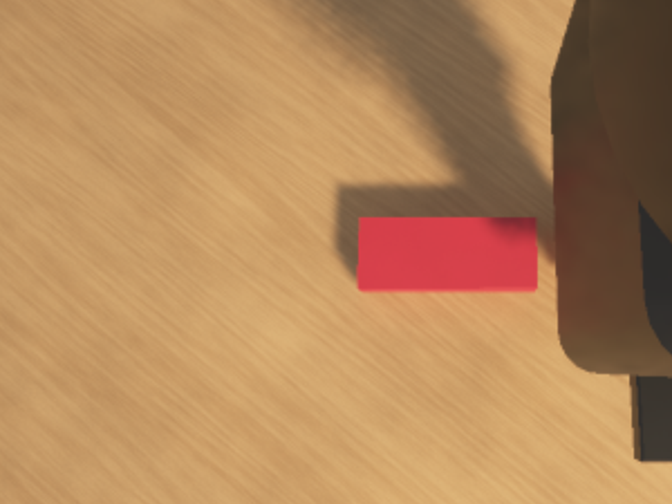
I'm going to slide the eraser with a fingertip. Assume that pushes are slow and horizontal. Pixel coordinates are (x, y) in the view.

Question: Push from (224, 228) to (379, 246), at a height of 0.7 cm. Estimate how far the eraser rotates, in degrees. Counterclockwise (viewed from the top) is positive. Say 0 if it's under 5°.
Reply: 0
